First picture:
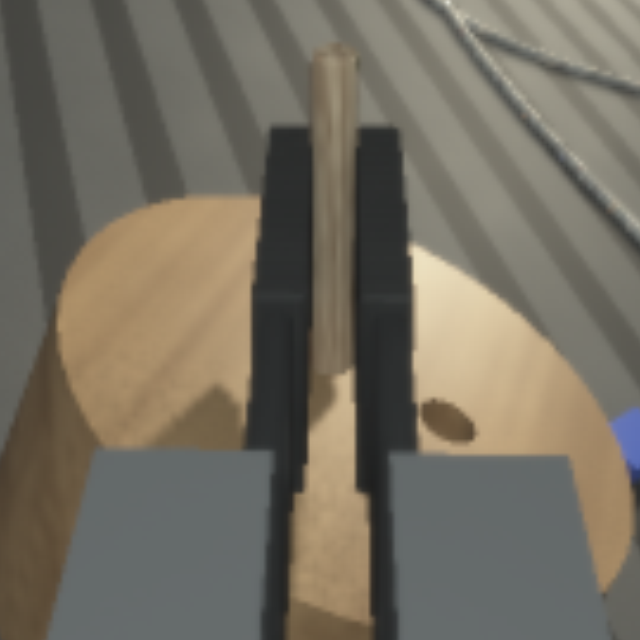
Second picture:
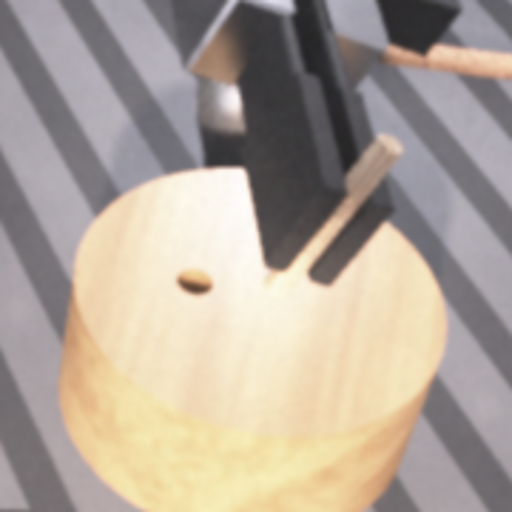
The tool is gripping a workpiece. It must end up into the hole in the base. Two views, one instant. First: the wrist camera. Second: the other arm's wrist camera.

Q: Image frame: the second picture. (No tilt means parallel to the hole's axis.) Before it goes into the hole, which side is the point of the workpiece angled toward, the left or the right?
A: It's angled toward the left.

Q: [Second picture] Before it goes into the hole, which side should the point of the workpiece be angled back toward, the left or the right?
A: It should be angled back toward the right.

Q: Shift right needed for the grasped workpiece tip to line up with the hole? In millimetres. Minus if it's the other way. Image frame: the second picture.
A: -14.9

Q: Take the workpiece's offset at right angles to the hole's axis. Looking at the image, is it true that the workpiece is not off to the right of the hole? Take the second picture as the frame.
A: No
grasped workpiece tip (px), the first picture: [332, 364]
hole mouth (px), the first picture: [447, 421]
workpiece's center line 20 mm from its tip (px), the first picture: [333, 215]
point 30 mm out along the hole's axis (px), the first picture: [550, 212]
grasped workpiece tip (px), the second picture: [273, 289]
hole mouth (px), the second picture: [195, 282]
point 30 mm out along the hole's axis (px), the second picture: [220, 166]
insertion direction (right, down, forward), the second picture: [-0.03, 0.71, 0.70]
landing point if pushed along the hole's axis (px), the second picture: [272, 292]
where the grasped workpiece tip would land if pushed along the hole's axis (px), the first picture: [329, 370]
